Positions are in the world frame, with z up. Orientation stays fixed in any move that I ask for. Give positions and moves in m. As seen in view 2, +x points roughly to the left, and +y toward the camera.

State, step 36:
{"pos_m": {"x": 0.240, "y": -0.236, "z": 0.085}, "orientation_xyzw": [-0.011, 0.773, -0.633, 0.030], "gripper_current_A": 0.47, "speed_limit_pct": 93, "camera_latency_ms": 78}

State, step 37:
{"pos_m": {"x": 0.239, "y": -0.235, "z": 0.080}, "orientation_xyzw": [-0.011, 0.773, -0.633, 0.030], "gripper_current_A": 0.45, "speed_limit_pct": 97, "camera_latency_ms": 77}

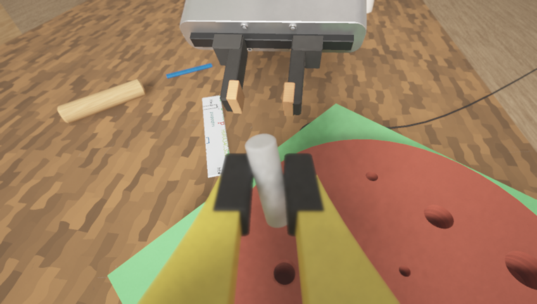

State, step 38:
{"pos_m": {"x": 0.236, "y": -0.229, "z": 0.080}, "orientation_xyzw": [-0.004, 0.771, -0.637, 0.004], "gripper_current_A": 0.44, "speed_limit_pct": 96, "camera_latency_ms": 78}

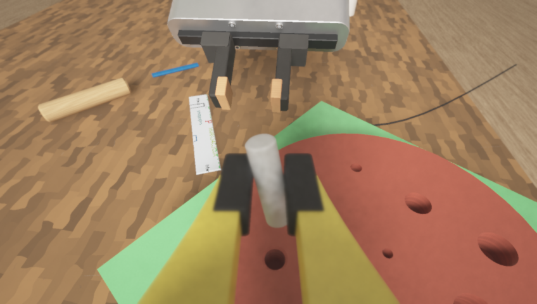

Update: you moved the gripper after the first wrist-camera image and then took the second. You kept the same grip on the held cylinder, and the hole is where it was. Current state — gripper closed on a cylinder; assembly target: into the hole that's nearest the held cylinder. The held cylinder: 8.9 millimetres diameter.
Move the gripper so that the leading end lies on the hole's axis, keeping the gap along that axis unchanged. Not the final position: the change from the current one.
{"x": 0.001, "y": 0.000, "z": 0.000}
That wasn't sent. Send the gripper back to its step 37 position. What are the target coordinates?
{"x": 0.239, "y": -0.235, "z": 0.080}
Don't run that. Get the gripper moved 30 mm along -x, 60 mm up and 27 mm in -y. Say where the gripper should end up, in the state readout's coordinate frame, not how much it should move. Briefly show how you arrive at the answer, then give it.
Now at {"x": 0.236, "y": -0.229, "z": 0.080}
Move by {"x": -0.030, "y": -0.027, "z": 0.060}
x: 0.236 - 0.030 = 0.206
y: -0.229 - 0.027 = -0.256
z: 0.080 + 0.060 = 0.140
=> {"x": 0.206, "y": -0.256, "z": 0.140}
